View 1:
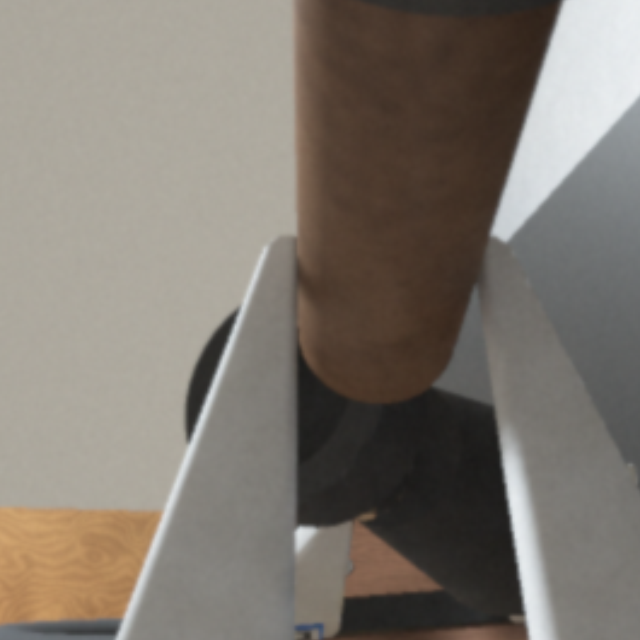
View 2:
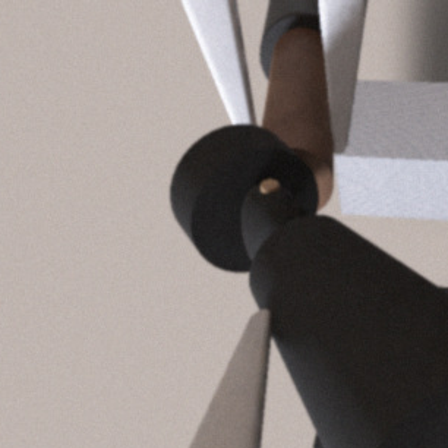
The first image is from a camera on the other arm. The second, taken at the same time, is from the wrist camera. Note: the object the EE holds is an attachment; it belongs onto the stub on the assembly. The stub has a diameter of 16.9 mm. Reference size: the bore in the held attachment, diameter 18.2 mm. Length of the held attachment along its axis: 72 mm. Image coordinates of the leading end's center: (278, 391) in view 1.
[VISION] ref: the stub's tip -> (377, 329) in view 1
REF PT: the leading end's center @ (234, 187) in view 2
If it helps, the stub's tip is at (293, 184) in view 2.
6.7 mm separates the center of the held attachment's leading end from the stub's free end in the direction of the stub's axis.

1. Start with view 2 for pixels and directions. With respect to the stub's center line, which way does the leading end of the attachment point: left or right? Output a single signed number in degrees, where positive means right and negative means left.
-29.7
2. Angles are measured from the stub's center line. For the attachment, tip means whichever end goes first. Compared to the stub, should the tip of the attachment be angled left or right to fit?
Right.
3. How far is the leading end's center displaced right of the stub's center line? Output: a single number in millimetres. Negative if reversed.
-11.6
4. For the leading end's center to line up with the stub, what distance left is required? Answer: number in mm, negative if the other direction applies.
-11.6
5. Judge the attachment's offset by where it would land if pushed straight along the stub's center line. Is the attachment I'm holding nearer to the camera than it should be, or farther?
It's nearer than it should be.
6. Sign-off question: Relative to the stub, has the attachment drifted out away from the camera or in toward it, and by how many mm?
In toward the camera, 1.1 mm
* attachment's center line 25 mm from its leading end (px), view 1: (380, 445)
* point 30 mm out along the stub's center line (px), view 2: (285, 278)
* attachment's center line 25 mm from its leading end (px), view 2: (294, 256)
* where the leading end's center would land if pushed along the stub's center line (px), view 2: (238, 169)
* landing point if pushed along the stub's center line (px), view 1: (276, 368)
